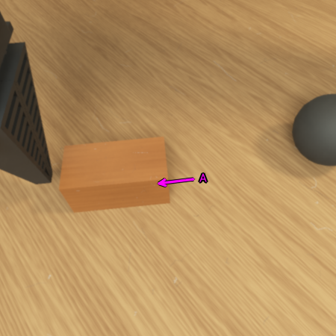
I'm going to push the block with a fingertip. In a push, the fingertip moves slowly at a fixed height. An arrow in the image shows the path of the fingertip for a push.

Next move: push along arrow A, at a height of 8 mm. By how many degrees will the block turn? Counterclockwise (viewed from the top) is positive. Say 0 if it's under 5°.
0
